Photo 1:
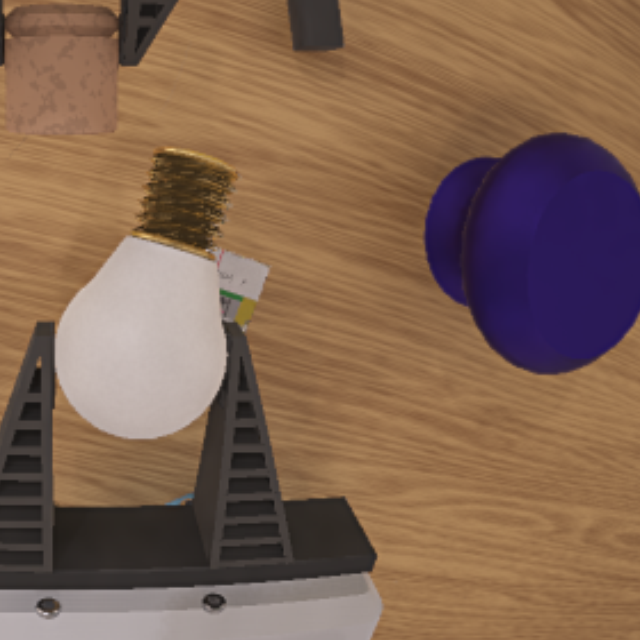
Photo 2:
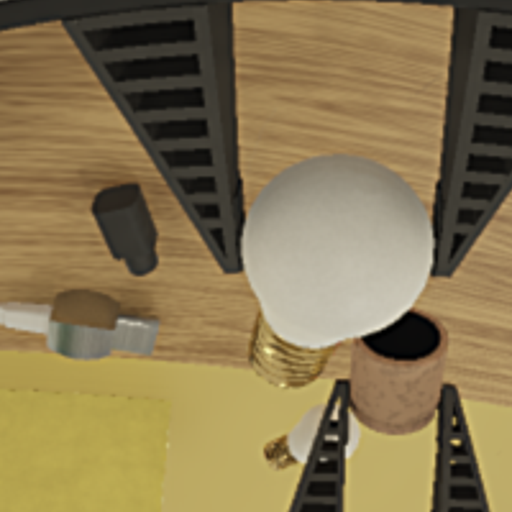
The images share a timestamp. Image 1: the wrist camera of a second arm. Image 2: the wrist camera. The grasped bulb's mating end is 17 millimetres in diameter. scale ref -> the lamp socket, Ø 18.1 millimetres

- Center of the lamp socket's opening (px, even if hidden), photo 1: (61, 129)
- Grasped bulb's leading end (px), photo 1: (197, 160)
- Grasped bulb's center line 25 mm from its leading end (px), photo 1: (158, 292)
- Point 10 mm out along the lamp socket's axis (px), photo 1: (61, 179)
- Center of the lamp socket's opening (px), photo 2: (400, 334)
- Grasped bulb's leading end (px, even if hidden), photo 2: (285, 354)
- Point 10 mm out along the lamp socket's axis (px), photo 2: (404, 299)
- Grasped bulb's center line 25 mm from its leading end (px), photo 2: (318, 284)
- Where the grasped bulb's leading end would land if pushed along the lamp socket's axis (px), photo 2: (286, 368)
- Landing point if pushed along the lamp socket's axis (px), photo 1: (198, 139)
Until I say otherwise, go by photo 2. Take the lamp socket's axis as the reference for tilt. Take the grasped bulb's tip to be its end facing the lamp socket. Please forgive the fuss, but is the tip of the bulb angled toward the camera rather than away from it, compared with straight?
No
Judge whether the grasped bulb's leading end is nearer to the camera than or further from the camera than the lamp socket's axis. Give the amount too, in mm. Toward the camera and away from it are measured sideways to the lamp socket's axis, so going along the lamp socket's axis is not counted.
12.5 mm nearer
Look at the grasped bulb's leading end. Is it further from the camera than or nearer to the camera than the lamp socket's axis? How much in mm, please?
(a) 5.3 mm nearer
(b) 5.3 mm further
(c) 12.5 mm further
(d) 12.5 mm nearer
d
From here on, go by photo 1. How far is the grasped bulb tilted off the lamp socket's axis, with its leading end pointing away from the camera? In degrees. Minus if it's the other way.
17.1
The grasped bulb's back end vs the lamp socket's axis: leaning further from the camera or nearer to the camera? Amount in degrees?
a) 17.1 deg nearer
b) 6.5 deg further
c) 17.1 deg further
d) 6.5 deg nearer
a
